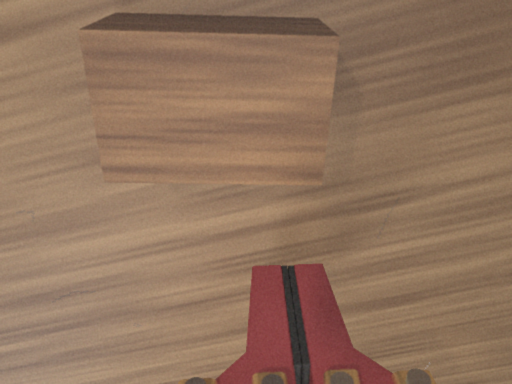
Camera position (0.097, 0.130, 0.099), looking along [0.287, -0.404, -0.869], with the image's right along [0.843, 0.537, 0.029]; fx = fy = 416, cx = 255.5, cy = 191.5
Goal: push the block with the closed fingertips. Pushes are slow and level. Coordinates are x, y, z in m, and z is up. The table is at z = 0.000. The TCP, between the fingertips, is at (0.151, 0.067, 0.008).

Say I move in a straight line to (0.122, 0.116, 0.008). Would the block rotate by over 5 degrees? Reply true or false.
true
